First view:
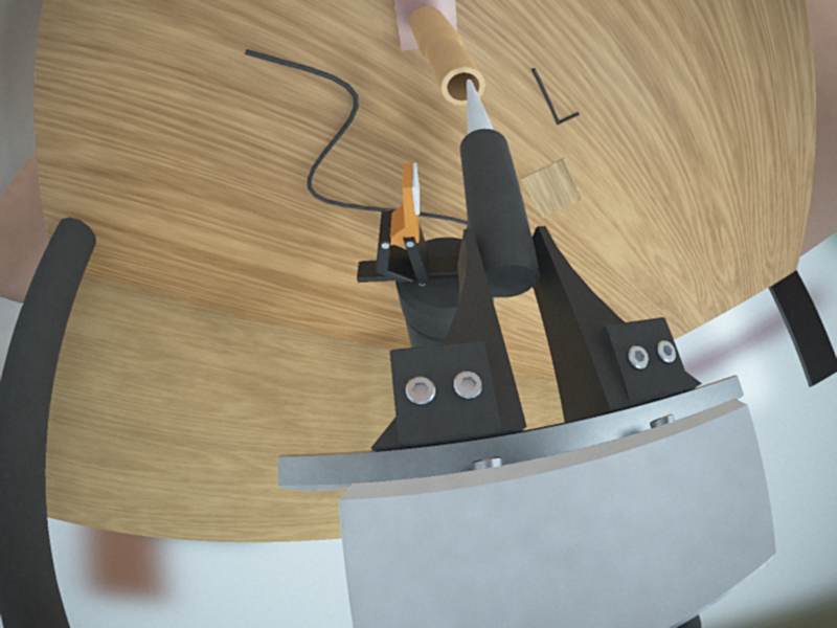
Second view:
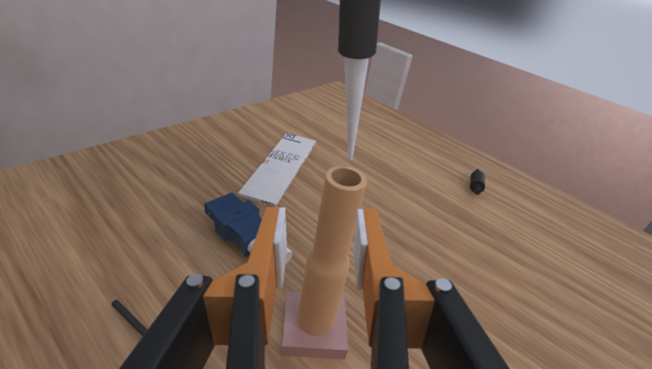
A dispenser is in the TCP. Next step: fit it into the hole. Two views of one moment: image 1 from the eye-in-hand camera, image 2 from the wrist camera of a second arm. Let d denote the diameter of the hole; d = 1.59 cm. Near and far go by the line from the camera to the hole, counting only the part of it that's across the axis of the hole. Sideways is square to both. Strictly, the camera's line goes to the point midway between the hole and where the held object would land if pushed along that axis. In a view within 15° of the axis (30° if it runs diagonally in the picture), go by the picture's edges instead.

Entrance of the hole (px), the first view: (463, 86)
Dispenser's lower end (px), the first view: (469, 81)
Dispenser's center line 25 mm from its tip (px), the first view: (475, 106)
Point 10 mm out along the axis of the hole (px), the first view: (468, 95)
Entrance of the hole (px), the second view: (346, 177)
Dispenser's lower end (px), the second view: (350, 158)
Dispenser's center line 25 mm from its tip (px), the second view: (353, 114)
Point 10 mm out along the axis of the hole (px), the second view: (349, 161)
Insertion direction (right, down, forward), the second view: [-0.14, 0.80, 0.59]
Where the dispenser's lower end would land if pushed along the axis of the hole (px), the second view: (347, 170)
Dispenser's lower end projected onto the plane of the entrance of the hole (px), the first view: (465, 75)
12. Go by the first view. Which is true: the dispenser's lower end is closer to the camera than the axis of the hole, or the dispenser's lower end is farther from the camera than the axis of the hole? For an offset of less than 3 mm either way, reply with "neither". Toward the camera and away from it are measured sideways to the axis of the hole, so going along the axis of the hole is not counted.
Closer
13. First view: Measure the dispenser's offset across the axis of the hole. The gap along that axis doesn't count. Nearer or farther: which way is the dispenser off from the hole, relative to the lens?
Nearer
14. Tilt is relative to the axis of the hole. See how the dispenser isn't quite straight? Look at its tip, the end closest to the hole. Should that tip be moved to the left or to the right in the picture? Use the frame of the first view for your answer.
Left
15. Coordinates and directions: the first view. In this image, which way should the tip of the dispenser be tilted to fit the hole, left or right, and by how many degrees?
Left, 7 degrees
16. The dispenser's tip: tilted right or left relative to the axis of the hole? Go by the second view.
Right
